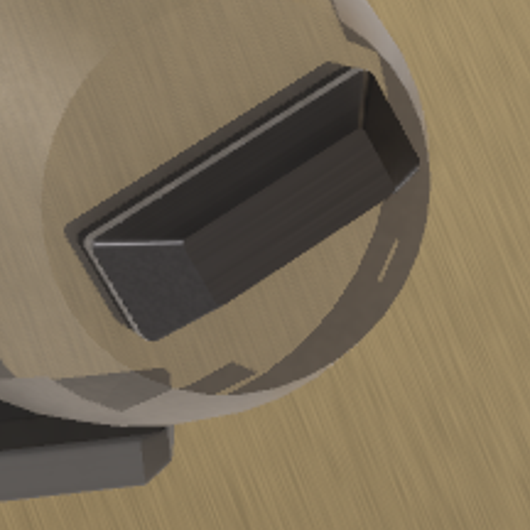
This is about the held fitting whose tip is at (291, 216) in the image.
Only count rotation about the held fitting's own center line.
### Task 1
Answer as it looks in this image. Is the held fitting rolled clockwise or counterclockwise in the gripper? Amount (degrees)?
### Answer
Counterclockwise, 24 degrees
